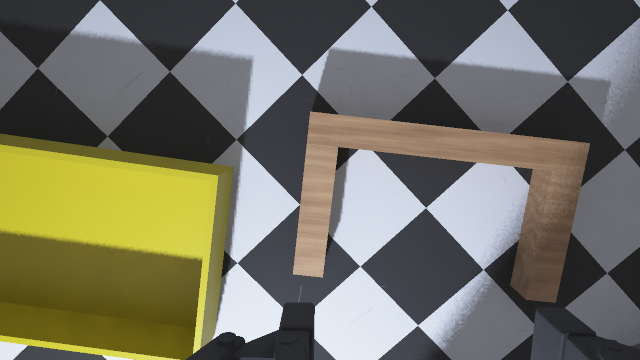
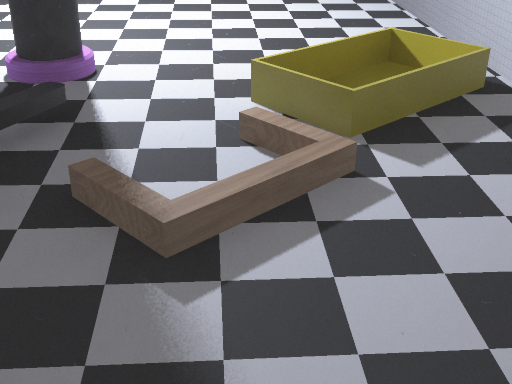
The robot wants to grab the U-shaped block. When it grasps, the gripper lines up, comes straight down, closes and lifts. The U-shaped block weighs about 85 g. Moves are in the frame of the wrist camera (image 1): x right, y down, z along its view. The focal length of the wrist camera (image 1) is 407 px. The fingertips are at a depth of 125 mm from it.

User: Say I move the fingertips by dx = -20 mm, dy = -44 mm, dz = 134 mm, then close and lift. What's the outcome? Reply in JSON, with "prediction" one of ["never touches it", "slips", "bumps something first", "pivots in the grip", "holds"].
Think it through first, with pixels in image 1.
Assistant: Open fingertips: [286, 184] and [391, 186]
Their height above the table: 10 mm
Way in: clear.
The fingers overlap it by 12 mm from their tips.
Width at the pads: 19 mm
Once gripped, the pads press on it head-on.
Weight: about 85 g
Center of mass: [436, 181], 74 mm horizontally from the middle of where it's gripped
The pads can hold that.
Answer: {"prediction": "holds"}

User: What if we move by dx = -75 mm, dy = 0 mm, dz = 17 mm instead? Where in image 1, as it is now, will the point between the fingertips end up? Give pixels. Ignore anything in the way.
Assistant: [197, 314]

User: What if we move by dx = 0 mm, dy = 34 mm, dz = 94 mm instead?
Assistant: [378, 330]
